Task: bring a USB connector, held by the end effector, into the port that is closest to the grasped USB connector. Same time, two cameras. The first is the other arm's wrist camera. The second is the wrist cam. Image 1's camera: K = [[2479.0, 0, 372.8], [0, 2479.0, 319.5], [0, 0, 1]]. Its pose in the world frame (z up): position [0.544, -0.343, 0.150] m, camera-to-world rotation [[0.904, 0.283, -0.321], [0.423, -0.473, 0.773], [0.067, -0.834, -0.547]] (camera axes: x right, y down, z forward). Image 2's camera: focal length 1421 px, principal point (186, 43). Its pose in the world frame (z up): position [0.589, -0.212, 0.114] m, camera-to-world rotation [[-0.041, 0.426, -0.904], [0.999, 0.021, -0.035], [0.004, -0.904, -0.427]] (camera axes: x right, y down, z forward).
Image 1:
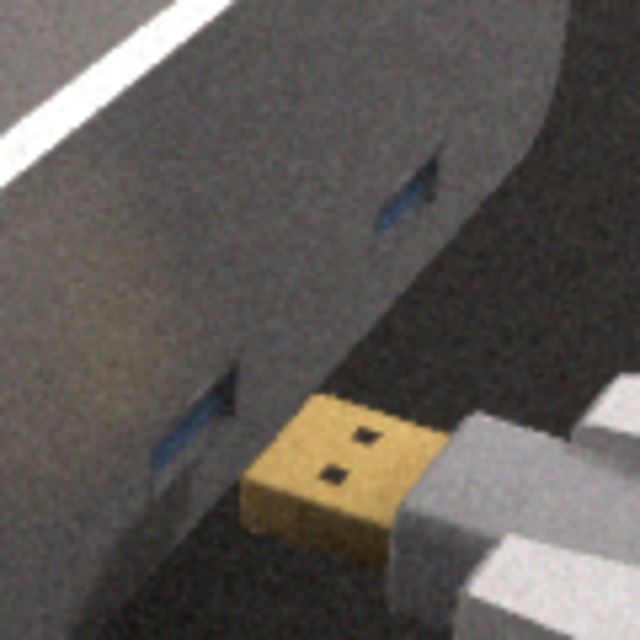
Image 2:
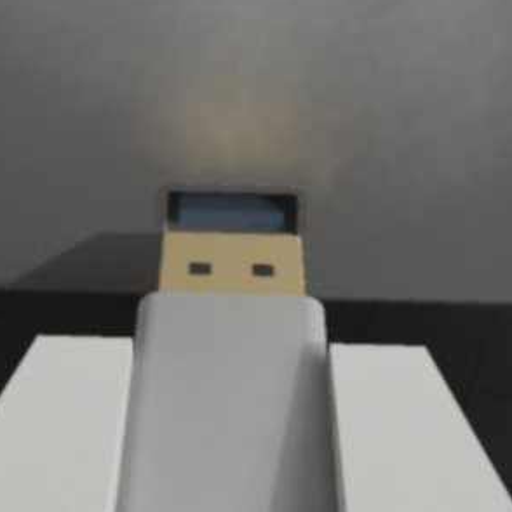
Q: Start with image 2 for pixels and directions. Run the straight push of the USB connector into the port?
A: Yes. It's lined up and straight, so guide it straight in.
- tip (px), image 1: (276, 457)
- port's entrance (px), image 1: (195, 431)
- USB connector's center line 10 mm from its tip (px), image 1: (402, 499)
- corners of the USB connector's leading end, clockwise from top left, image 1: (315, 390), (311, 439), (237, 526), (239, 475)
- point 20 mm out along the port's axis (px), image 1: (446, 515)
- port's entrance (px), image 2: (231, 214)
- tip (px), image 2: (231, 254)
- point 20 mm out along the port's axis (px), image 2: (228, 348)
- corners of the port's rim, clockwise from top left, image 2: (164, 190), (299, 193), (297, 238), (164, 234)
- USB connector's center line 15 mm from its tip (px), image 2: (229, 360)
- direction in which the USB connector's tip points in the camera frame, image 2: [0.04, -0.43, 0.90]
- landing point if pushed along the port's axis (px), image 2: (232, 214)
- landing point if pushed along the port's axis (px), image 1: (196, 429)
